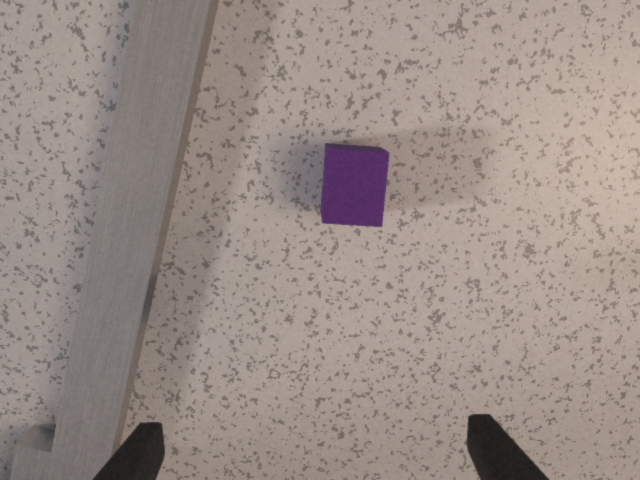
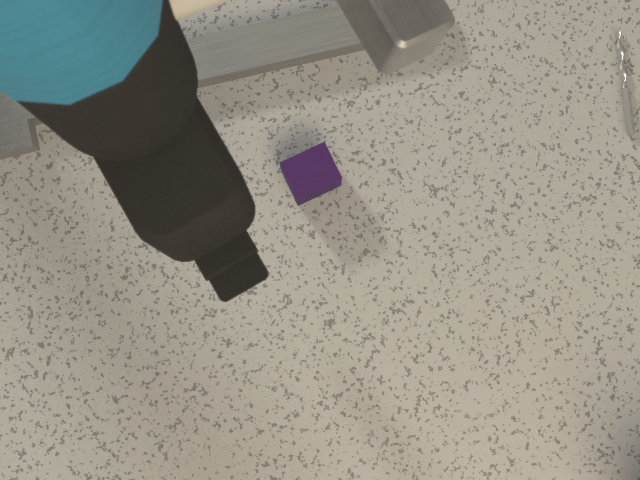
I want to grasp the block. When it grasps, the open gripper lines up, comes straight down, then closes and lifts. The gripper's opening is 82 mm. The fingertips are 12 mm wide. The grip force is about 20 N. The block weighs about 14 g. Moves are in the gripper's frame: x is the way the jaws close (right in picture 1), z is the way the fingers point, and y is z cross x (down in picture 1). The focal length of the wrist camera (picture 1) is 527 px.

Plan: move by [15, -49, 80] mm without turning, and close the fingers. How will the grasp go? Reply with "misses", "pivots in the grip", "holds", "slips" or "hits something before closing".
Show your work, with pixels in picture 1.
Open fingertips: [245, 203] and [452, 199]
Their height above the table: 9 mm
Way in: clear.
The fingers overlap it by 17 mm from their tips.
Width at the pads: 22 mm
Once gripped, the pads press on it head-on.
Weight: about 14 g
Center of mass: [352, 183], 9 mm horizontally from the middle of where it's gripped
The pads can hold that.
Answer: holds
